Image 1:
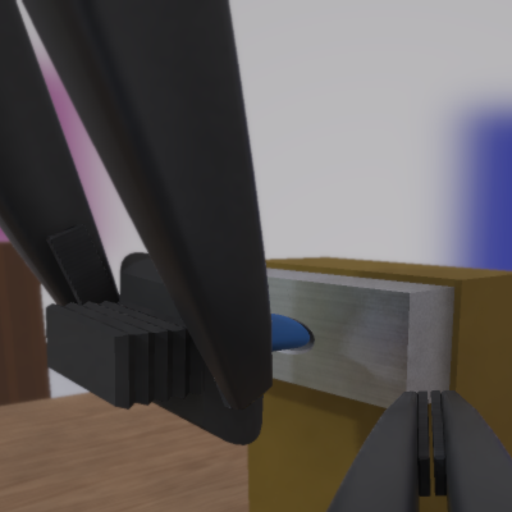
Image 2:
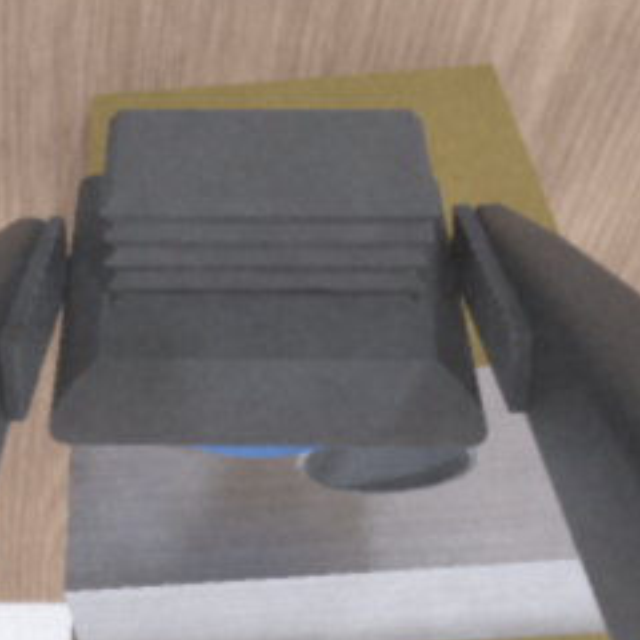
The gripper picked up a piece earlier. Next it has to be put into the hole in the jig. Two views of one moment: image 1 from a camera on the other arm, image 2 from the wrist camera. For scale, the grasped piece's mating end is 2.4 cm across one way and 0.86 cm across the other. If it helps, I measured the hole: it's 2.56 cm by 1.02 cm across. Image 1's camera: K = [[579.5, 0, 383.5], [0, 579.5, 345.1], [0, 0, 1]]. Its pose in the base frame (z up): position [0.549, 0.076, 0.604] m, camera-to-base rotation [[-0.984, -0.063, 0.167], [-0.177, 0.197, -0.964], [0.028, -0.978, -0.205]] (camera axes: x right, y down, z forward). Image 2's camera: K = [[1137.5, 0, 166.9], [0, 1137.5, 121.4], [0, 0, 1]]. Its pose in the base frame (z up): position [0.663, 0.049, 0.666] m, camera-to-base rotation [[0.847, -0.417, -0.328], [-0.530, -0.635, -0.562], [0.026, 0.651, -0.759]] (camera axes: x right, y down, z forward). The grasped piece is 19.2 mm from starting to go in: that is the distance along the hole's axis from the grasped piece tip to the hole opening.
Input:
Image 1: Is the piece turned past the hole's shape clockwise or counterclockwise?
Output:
clockwise

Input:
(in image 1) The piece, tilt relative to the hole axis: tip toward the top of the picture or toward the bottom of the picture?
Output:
down

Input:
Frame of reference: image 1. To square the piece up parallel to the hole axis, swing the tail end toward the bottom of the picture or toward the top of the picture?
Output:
down

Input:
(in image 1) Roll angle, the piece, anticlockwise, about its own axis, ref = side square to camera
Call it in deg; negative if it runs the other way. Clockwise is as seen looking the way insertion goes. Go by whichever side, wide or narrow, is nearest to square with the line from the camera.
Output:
-16

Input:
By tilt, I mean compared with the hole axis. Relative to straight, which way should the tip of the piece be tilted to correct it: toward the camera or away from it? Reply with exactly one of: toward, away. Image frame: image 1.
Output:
away

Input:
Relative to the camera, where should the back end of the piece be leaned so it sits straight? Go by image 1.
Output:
Toward the camera

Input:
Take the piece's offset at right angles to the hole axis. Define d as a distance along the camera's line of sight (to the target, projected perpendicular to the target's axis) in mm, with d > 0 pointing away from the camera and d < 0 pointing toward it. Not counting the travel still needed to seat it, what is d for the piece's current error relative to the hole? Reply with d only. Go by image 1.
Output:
-20.9

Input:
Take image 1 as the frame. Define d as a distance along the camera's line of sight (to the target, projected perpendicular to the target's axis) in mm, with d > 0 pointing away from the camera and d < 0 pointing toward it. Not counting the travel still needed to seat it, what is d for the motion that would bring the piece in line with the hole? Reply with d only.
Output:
20.9

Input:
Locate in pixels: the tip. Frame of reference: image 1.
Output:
(281,329)

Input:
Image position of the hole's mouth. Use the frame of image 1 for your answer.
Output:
(284,334)

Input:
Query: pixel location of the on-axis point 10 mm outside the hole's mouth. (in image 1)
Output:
(259,338)

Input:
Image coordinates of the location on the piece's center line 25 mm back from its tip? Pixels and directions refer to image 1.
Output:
(200,339)

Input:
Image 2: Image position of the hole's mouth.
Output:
(386,457)

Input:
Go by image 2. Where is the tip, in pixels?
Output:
(256,431)

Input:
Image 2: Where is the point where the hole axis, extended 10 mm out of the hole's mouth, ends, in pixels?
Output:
(389,419)

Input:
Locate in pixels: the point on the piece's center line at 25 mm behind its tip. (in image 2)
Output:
(260,318)

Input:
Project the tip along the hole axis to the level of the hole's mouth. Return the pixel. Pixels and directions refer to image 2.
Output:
(260,505)

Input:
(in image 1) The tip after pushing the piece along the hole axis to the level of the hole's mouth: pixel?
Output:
(329,322)
